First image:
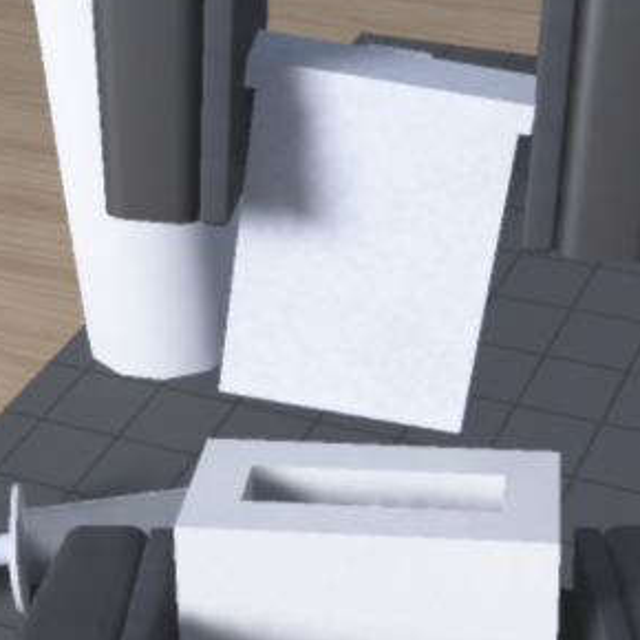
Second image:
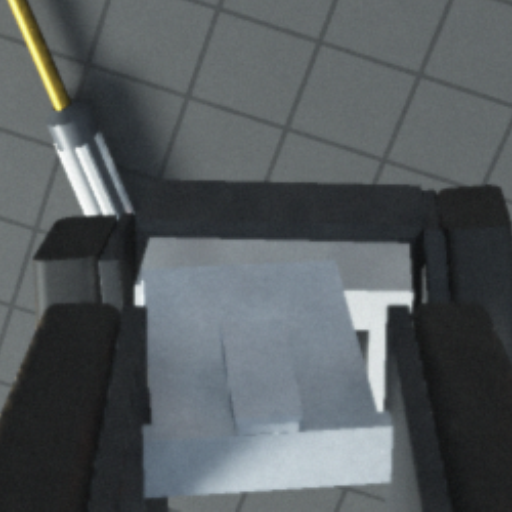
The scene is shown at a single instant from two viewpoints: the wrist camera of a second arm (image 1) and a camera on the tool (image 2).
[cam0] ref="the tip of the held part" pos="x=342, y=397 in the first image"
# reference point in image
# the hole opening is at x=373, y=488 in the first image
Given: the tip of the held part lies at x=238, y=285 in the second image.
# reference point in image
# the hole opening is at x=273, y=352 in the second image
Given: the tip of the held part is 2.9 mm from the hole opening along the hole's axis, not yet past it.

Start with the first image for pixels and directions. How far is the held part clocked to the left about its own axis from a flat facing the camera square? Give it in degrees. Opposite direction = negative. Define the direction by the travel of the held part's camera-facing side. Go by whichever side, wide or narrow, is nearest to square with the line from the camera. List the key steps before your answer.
Across its leading end, its midline runs from x=224, y=376 to x=460, y=418
Square to the camera, that would run from x=224, y=378 to x=460, y=416
So it's rolled about 2° to the left
Final answer: 2

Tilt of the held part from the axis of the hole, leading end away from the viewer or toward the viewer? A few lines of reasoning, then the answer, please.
If it were straight, the held part would be seen about 64° from end-on
It's seen about 57° from end-on
Its back end leans 64 - 57 = 7° toward the viewer, so its leading end points away from the viewer
Final answer: Away

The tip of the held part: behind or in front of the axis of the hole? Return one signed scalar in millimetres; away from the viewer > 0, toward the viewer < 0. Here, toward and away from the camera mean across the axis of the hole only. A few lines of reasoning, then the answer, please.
The first image: leading end at x=342, y=397, hole at x=373, y=488
The second image: leading end at x=238, y=285, hole at x=273, y=352
Let g be the gap along the axis, d the offset away from the first image's camera, and s the offset to the right in the first image
s ≈ -2.1 mm
In the first image it looks 6.4 mm out along the axis: 0.87 g + 0.49 d = 6.4
In the second image it looks -5.4 mm out along the axis: 0.44 g - 0.88 d - 0.18 s = -5.4
Solving: g = 2.9 mm, d = 8.0 mm
Final answer: 8.0

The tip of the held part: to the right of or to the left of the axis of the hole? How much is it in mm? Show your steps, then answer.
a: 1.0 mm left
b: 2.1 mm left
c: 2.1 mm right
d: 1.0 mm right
Leading end at x=342, y=397, hole at x=373, y=488
Gap along the axis ≈ 2.9 mm
Pushed straight in, it lands at x=342, y=433
Its miss has a component of 30.4 px to the left
Scale that way ≈ 14.4 px/mm
Offset = 30.4 / 14.4 = 2.1 mm
Final answer: b
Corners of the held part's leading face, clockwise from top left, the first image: x=229, y=360, x=462, y=400, x=458, y=435, x=219, y=393
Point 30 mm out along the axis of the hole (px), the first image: x=370, y=58
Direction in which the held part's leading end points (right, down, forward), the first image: [-0.14, 0.87, 0.47]
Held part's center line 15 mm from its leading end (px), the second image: x=255, y=381
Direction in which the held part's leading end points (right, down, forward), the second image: [-0.13, -0.37, 0.92]
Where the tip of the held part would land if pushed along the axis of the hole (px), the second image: x=240, y=272

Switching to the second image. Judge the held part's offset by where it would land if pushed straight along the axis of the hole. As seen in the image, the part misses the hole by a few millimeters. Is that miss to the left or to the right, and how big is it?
To the left, 3.9 mm

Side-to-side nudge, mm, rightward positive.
3.9 mm
